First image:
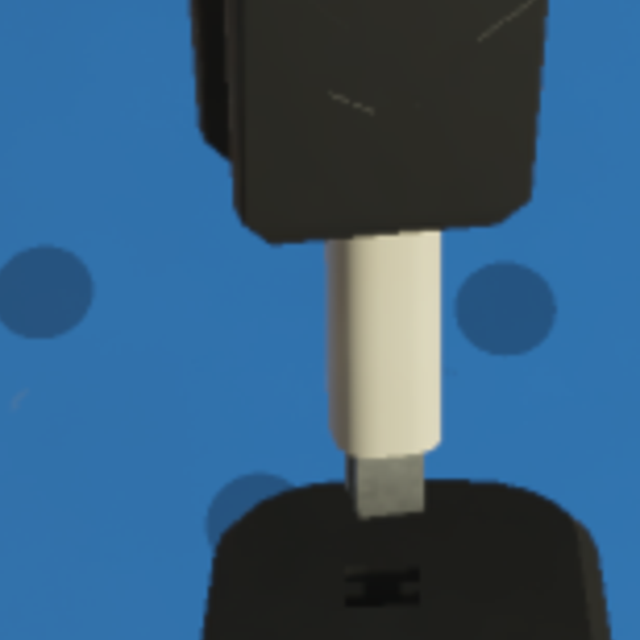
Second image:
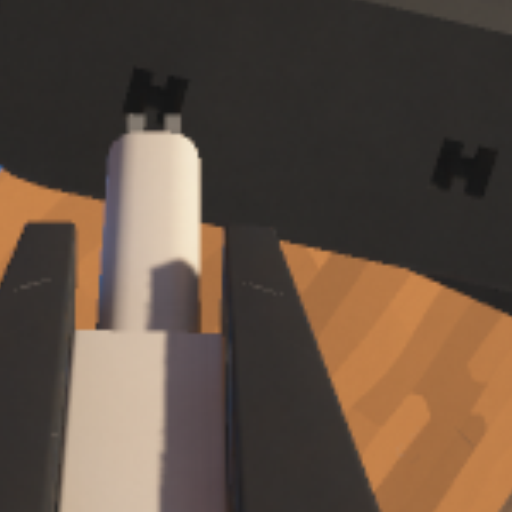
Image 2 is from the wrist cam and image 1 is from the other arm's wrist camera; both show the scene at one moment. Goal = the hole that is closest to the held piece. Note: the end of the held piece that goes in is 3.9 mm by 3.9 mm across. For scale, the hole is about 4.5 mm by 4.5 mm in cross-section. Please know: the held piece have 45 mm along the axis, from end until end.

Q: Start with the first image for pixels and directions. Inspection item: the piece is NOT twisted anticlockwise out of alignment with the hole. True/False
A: False
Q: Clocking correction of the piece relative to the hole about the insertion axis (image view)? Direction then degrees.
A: CW 13 deg
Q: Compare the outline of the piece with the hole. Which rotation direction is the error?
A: Counterclockwise
